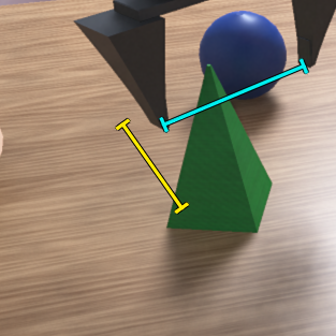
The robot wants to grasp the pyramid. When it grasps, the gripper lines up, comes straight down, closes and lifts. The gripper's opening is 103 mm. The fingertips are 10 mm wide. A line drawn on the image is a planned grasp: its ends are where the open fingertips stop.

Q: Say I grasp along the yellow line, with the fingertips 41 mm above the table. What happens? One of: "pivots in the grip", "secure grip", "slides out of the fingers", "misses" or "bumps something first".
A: misses
